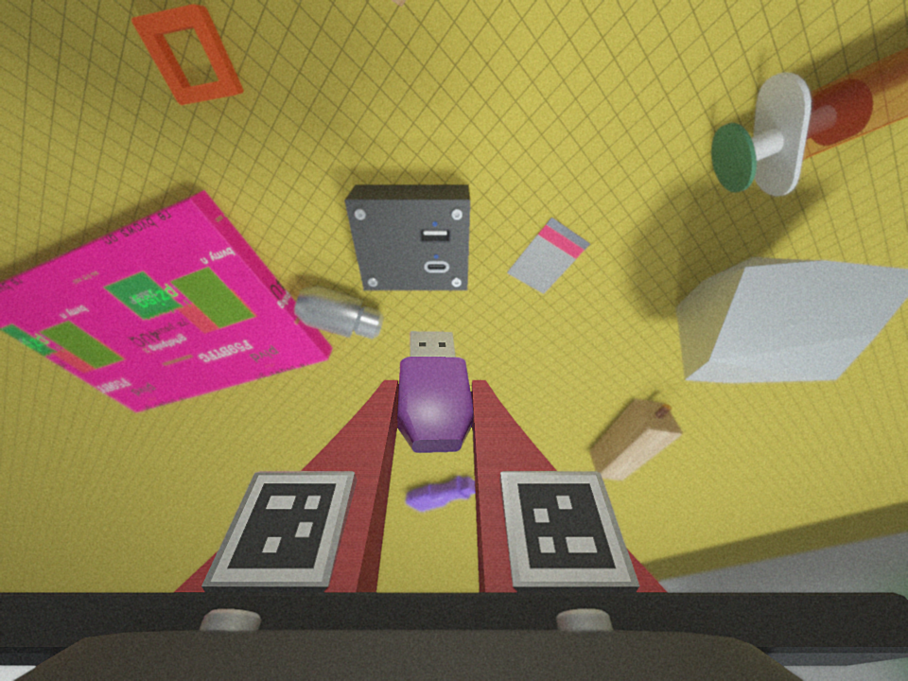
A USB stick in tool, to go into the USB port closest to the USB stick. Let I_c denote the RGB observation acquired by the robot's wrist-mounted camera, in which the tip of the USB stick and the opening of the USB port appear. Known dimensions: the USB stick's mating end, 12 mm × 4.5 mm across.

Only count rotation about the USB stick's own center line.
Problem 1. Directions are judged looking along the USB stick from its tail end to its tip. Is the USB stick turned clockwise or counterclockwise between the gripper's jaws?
clockwise
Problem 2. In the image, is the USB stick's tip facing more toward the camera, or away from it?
away
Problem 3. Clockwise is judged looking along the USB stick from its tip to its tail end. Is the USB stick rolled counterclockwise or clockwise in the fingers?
counterclockwise
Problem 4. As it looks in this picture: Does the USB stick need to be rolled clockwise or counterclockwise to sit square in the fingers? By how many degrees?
counterclockwise, 6°
